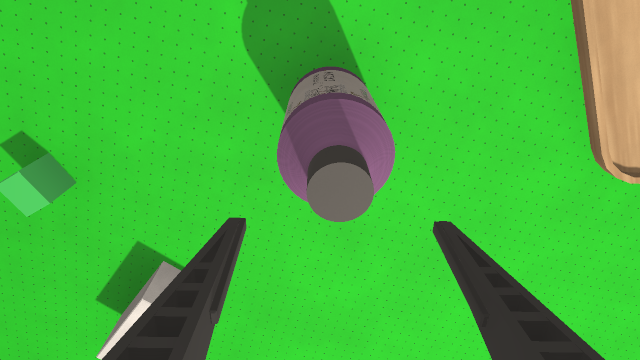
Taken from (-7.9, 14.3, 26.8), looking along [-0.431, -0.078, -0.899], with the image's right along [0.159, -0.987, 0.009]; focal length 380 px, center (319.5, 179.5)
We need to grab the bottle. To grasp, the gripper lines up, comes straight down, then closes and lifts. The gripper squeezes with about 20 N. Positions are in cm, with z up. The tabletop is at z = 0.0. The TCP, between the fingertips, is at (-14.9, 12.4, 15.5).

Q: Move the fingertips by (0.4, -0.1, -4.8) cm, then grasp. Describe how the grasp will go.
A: It's held firmly, and lifts cleanly.

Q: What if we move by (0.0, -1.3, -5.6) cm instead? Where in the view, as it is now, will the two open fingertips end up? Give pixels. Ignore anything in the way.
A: (293, 164) and (427, 166)

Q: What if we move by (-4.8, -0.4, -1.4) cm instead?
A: (253, 298) and (402, 300)

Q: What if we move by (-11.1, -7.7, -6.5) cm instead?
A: (369, 328) and (471, 329)

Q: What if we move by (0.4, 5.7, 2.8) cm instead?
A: (17, 239) and (263, 243)

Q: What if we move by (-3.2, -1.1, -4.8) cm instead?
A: (279, 227) and (410, 229)

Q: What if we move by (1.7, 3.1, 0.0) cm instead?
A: (155, 165) and (357, 169)

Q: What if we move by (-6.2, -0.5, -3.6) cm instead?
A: (259, 289) and (388, 290)

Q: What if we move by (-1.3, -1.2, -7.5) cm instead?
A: (288, 170) and (408, 173)
